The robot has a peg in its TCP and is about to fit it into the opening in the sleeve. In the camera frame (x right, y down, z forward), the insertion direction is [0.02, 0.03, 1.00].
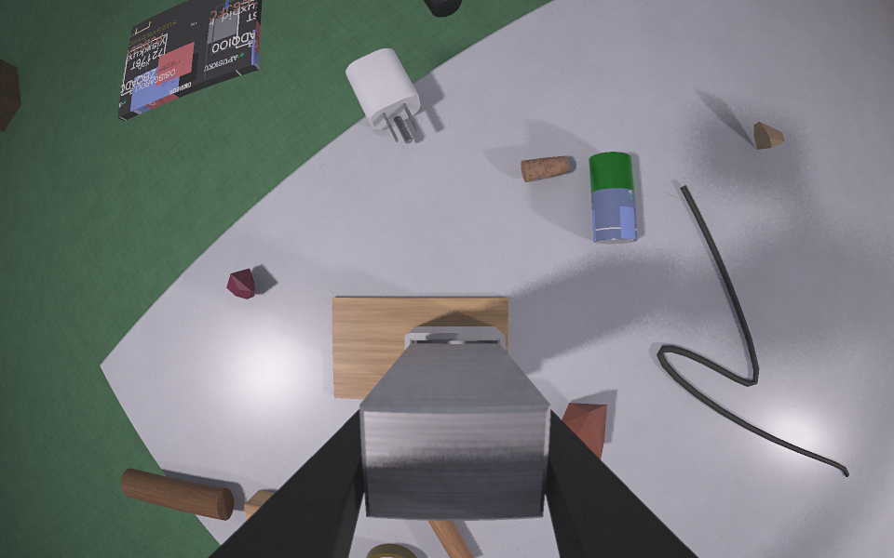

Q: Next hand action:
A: It's lined up and straight, so push it straight in.
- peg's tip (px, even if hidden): (454, 373)
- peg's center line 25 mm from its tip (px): (454, 385)
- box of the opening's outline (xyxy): [412, 340, 497, 398]
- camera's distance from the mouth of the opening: 20.2 cm
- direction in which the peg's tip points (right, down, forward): [0.02, 0.03, 1.00]
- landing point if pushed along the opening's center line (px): (454, 370)
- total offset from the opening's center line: 0.0 mm
